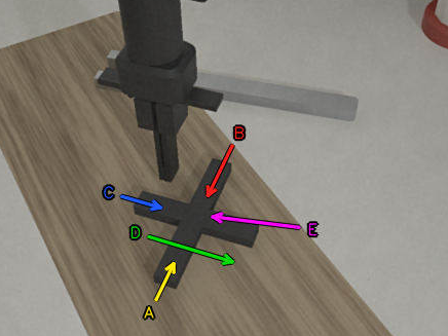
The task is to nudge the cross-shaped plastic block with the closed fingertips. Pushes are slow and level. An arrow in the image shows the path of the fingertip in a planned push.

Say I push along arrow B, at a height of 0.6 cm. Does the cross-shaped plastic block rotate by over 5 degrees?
No.
